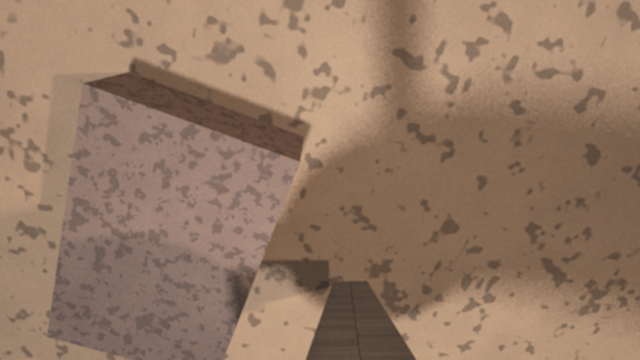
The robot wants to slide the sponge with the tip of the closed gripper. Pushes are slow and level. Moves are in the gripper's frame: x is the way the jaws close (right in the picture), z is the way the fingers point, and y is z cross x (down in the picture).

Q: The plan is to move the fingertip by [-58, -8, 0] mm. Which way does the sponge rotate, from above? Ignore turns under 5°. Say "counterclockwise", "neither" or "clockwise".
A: clockwise

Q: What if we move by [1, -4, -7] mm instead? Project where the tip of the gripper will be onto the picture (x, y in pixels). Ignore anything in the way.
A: [353, 296]

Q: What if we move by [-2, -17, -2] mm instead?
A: [345, 261]
